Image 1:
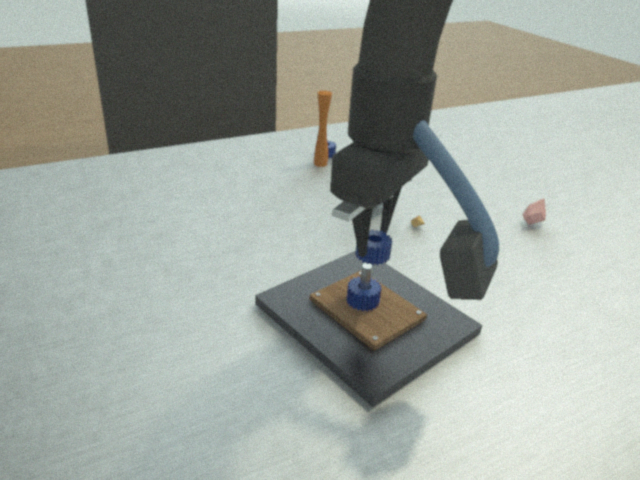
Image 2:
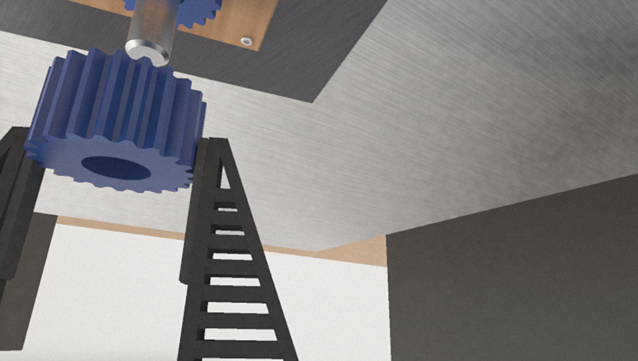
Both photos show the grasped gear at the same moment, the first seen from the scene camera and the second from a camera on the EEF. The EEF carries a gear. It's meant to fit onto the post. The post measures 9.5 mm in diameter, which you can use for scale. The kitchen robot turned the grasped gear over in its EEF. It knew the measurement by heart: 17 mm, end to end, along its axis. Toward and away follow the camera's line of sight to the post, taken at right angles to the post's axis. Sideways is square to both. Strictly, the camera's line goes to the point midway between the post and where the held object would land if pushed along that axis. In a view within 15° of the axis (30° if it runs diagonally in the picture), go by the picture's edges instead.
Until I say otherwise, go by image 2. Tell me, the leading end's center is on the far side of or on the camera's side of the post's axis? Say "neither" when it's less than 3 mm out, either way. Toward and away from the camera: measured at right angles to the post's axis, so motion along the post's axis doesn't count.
Camera's side
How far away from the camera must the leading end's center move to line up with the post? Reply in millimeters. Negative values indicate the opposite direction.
4.1
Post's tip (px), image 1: [367, 265]
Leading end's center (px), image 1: [372, 255]
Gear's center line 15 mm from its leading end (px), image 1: [374, 240]
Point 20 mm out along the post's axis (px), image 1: [369, 246]
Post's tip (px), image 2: [147, 56]
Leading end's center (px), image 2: [133, 95]
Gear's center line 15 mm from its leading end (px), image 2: [118, 161]
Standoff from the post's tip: 12.9 mm
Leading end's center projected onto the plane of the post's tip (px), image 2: [144, 44]
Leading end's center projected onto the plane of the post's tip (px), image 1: [371, 268]
